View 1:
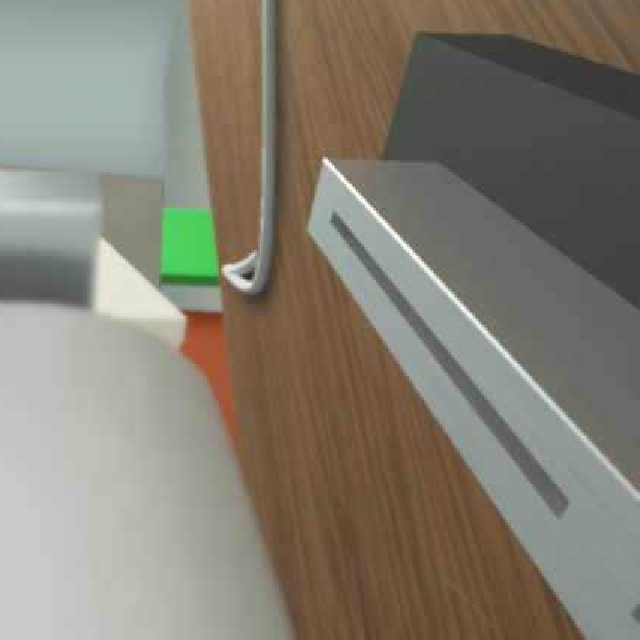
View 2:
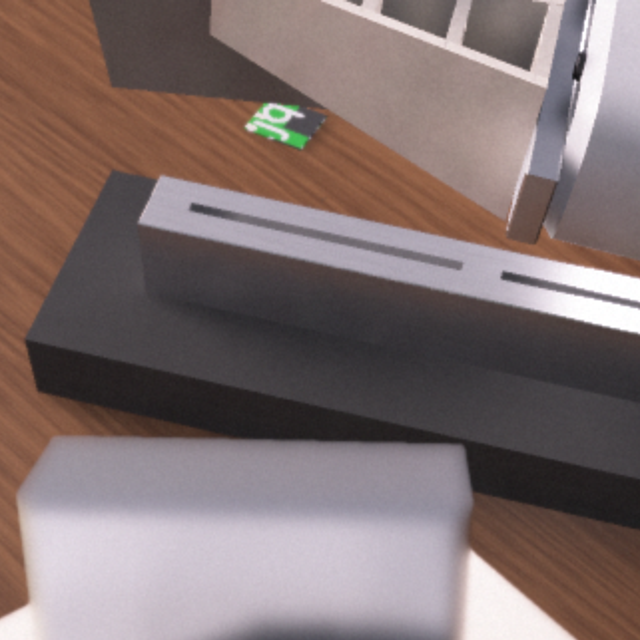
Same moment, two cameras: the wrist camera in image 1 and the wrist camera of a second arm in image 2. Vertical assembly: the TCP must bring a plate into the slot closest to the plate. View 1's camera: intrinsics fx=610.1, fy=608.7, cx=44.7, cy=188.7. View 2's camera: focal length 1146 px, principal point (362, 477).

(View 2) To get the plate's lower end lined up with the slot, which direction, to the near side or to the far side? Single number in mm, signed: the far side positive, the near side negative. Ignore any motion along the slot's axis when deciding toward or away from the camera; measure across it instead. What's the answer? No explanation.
-2.5
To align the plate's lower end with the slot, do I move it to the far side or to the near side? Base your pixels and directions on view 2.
Near side
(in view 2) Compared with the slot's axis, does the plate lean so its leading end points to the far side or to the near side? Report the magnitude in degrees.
Near side, 1°
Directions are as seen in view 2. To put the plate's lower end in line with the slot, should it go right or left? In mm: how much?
Right, 16.0 mm
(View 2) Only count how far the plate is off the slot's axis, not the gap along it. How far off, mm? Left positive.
16.0 mm
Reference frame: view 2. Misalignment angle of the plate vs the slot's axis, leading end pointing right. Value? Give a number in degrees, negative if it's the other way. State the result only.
7
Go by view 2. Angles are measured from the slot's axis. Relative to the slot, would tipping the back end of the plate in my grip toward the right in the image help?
Yes
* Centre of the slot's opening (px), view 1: (410, 316)
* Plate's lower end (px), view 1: (161, 258)
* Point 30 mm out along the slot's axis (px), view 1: (221, 307)
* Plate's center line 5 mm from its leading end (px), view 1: (134, 255)
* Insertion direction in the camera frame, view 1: [1.00, 0.04, -0.04]
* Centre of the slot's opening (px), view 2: (325, 236)
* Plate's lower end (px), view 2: (261, 99)
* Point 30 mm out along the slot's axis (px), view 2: (332, 139)
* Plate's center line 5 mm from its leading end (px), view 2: (258, 79)
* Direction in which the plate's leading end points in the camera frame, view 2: [0.04, 0.57, 0.82]
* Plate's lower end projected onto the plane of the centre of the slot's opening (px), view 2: (260, 225)
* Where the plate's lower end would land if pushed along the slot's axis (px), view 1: (366, 267)
